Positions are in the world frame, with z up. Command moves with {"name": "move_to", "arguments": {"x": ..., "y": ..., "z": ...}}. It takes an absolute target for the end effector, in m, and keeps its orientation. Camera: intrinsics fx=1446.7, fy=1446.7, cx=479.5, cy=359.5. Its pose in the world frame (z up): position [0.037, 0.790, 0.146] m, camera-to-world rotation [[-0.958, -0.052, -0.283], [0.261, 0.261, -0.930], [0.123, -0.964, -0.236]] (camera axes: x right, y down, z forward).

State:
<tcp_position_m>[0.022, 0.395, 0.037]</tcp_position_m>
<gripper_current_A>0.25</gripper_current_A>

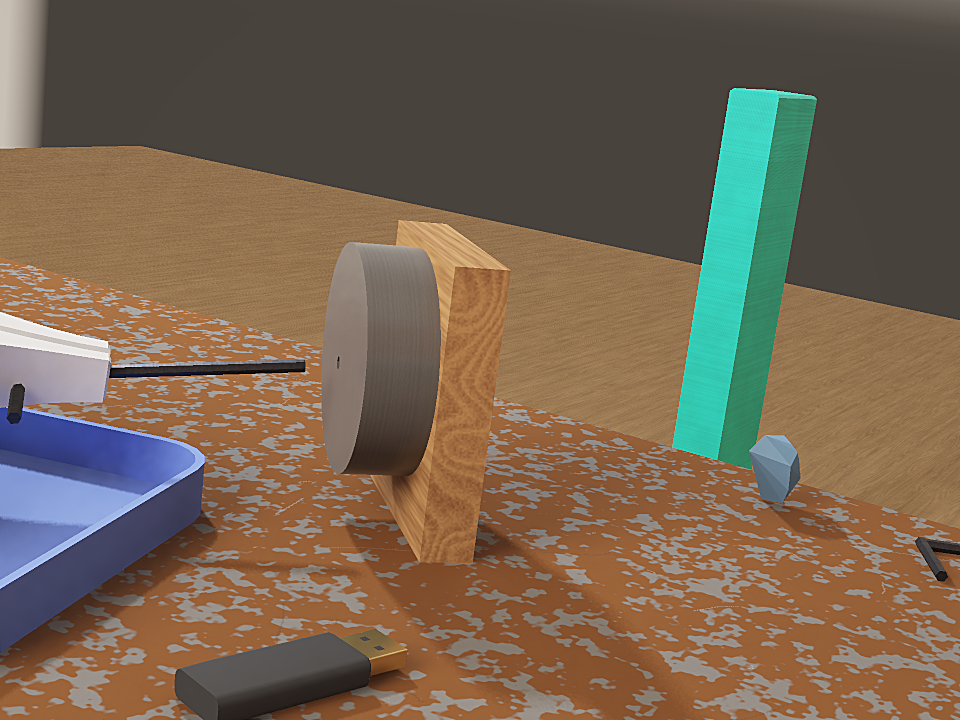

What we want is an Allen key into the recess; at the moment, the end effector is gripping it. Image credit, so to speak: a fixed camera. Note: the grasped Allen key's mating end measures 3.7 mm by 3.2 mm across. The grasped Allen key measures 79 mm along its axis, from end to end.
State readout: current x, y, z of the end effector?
[0.022, 0.395, 0.037]
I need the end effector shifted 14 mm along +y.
{"name": "move_to", "arguments": {"x": 0.022, "y": 0.409, "z": 0.037}}
